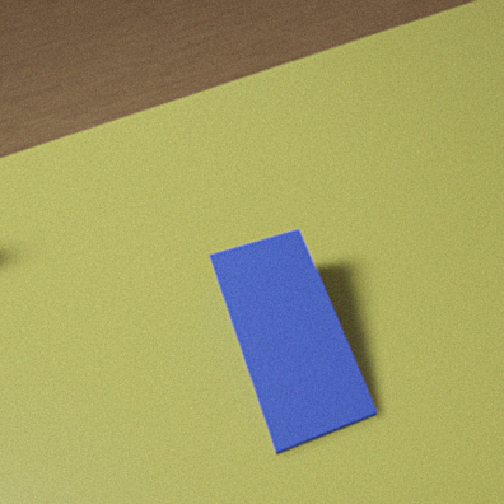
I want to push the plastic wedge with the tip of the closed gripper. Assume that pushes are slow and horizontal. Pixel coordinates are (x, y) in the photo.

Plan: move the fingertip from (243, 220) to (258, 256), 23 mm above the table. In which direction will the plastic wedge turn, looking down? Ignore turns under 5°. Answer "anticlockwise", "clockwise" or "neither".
neither

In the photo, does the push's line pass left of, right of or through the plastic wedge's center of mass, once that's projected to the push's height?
Through it

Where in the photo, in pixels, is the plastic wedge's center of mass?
(281, 316)

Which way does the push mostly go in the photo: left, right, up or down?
down
